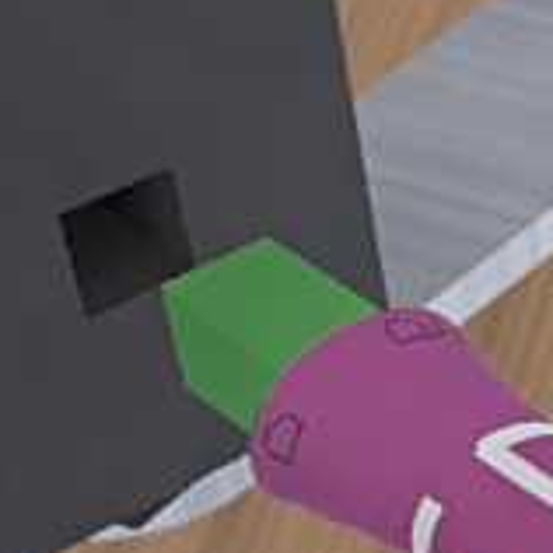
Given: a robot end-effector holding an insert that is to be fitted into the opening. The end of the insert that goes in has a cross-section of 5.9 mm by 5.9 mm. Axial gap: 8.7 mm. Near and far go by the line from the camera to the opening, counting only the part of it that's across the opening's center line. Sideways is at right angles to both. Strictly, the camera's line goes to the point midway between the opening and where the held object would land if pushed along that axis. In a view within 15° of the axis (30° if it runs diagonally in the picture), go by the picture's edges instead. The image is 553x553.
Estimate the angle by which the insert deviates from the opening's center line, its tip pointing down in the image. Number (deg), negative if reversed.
0.0

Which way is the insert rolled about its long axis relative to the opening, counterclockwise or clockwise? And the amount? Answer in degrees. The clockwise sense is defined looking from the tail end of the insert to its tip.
0.0 degrees

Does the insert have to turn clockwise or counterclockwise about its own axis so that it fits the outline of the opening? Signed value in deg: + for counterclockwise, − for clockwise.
0.0

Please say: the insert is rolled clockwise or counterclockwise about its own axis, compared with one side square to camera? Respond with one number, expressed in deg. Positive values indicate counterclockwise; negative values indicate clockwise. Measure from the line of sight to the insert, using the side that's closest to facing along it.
-33.9

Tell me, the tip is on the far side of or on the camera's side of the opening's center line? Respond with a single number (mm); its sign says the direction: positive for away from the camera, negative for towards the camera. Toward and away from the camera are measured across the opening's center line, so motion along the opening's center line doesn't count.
0.0

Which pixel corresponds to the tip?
(223,309)

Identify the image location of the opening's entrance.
(129,243)

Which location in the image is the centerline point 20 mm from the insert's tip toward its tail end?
(477,486)

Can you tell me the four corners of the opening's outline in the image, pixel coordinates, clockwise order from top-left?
(58,215), (171,167), (196,270), (88,319)

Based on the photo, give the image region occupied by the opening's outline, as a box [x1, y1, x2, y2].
[58, 167, 196, 319]

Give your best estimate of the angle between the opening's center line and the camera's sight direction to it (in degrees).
37.7 degrees

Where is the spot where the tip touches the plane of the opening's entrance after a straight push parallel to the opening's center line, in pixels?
(129,243)

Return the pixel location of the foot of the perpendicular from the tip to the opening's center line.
(223,309)
